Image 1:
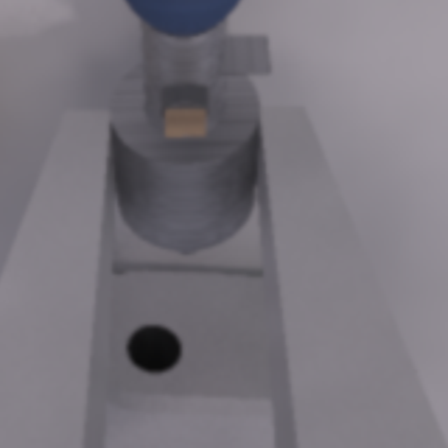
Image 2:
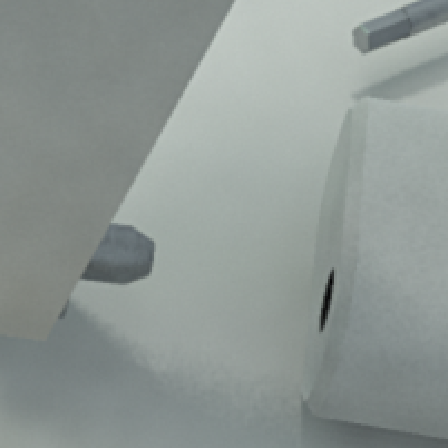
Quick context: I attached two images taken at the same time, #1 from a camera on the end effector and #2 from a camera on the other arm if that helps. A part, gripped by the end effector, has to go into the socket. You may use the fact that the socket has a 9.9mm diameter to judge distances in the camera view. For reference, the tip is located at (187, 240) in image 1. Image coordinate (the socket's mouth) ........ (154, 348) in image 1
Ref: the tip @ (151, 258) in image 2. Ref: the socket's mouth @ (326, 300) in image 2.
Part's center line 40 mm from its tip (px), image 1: (184, 64)
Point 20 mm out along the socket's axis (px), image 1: (167, 271)
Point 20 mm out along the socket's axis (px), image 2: (197, 278)
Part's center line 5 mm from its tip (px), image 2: (119, 254)
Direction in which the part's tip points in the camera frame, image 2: [0.98, 0.10, 0.15]
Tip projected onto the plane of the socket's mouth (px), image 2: (327, 289)
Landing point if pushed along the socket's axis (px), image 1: (167, 348)
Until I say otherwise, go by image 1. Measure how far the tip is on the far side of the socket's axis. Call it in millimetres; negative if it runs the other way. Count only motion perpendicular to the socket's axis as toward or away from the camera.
0.5
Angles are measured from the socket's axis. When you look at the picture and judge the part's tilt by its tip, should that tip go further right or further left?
The tip should go further left.
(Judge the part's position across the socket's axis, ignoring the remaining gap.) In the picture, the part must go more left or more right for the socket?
More left
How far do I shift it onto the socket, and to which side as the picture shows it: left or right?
2.3 mm to the left
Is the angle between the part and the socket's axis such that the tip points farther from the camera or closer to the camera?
Farther
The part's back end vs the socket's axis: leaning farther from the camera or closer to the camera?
Closer
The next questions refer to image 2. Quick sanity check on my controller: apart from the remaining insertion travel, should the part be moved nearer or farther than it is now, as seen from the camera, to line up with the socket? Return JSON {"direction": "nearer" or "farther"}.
{"direction": "nearer"}
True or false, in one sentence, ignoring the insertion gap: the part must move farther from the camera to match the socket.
False, it must not move farther from the camera.
